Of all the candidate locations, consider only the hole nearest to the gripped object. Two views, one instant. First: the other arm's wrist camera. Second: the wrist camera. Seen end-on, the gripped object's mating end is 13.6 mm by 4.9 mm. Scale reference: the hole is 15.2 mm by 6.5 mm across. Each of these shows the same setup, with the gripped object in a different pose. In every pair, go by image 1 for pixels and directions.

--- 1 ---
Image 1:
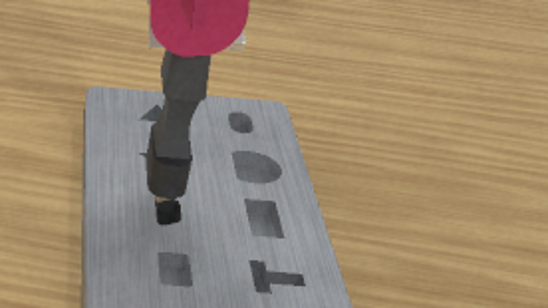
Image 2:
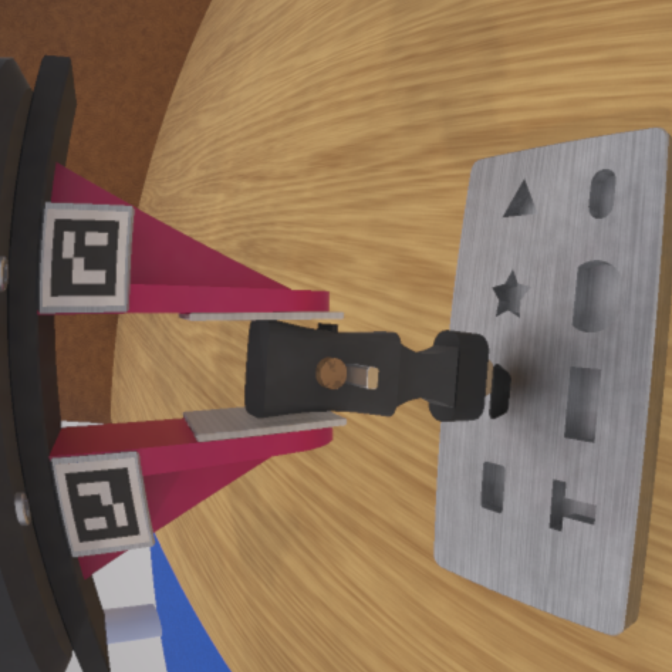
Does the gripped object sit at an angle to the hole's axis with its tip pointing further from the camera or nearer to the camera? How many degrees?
1° further

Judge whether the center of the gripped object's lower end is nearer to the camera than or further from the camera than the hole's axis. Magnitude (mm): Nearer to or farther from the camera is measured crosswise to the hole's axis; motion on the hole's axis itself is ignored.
3.5 mm further

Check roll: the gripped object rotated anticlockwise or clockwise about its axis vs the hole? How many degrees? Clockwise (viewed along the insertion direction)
0°

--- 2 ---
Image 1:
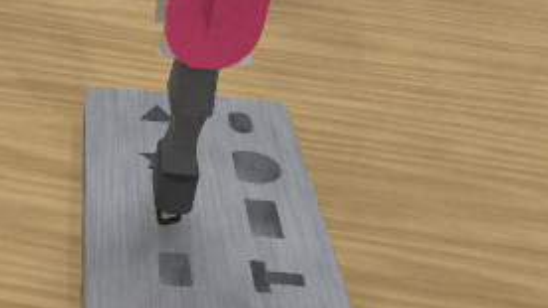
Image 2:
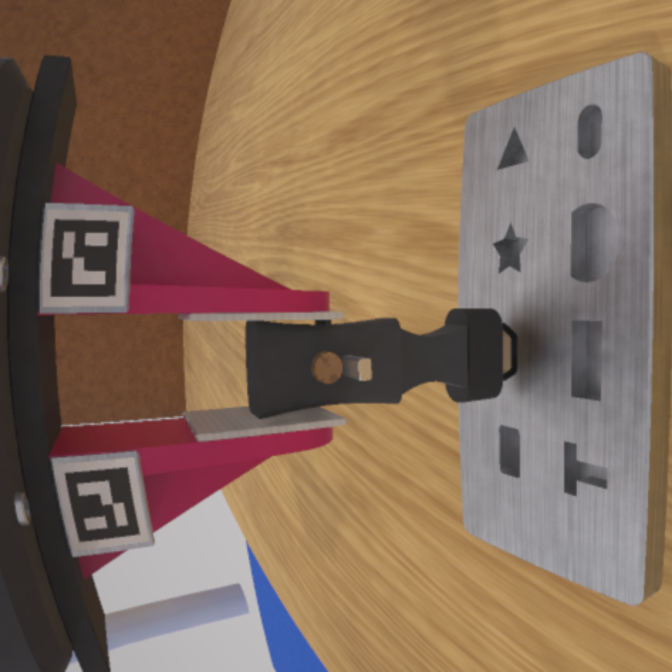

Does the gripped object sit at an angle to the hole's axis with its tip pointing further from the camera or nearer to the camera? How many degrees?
0°

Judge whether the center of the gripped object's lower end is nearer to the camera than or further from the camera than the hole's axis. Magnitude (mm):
0.1 mm further

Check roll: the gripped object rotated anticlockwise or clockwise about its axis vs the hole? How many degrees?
0°

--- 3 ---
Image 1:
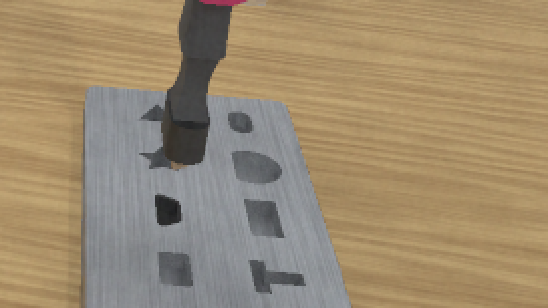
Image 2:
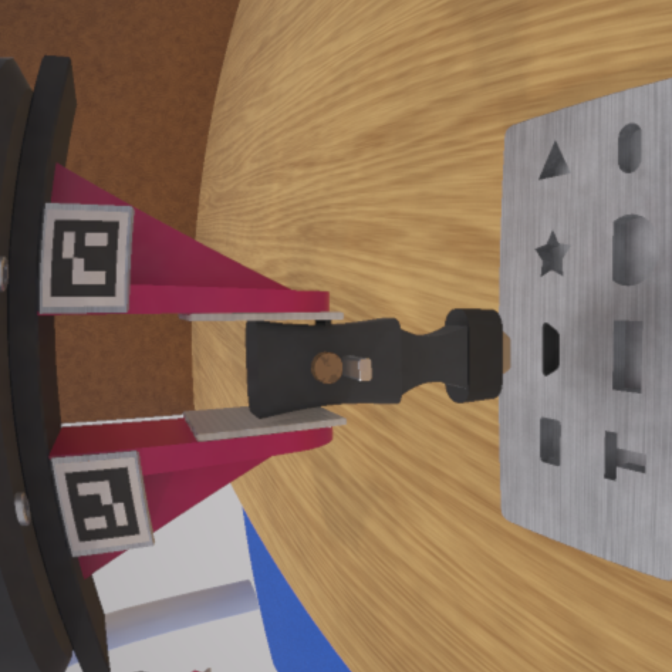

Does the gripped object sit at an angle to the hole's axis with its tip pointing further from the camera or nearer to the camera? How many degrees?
0°

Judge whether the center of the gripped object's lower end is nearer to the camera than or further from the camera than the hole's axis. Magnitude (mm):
0.0 mm

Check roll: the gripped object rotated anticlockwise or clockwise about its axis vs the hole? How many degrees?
0°

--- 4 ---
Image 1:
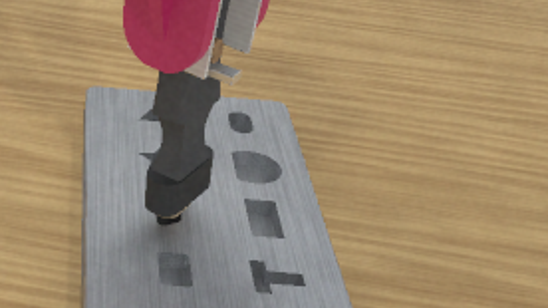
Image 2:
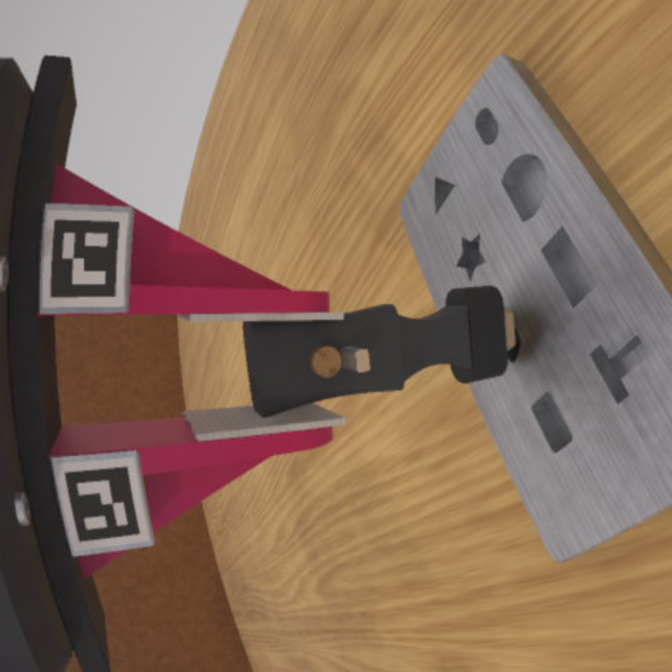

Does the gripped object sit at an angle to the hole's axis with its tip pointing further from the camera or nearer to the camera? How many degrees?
4° further

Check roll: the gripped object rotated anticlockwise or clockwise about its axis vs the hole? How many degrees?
38° clockwise

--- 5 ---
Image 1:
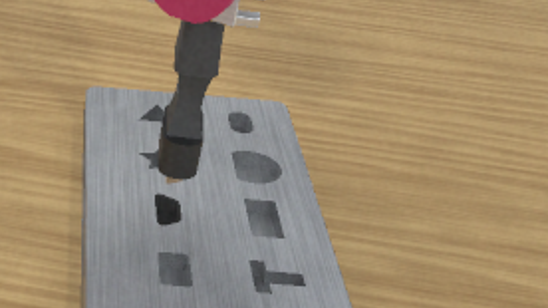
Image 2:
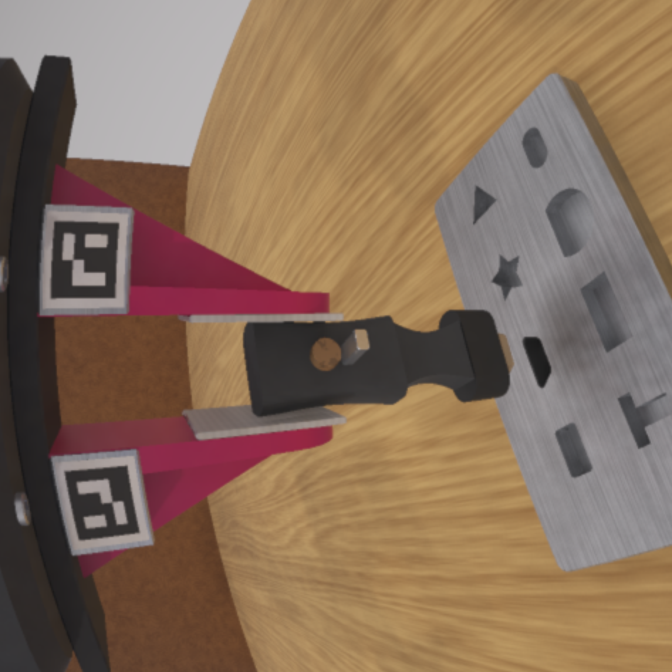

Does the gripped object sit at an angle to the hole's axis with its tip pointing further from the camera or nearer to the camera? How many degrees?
0°

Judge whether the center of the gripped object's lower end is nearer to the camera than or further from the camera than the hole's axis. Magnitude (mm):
2.7 mm further

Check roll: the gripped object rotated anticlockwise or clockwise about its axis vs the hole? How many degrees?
4° clockwise
